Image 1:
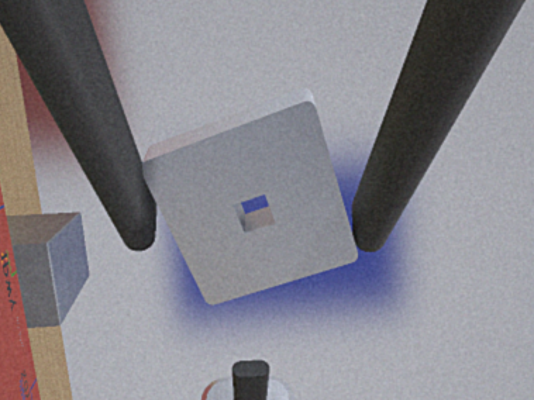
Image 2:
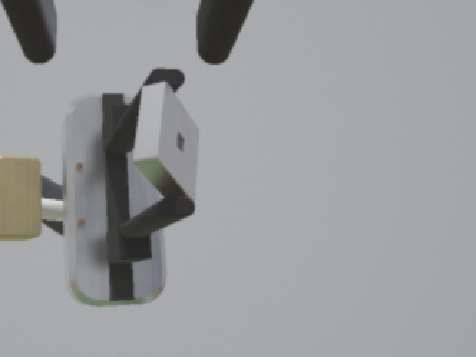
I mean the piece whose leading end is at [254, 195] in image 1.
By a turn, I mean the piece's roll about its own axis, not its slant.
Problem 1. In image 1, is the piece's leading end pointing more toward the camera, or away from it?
away
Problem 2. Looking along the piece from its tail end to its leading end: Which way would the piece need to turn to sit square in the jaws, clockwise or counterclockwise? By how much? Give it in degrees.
clockwise, 20°
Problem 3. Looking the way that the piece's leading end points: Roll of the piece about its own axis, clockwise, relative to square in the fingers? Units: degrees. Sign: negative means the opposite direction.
-20
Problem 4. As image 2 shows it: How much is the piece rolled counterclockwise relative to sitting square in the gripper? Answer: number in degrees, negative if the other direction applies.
-20
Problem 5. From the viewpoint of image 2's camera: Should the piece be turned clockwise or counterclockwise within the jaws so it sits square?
counterclockwise
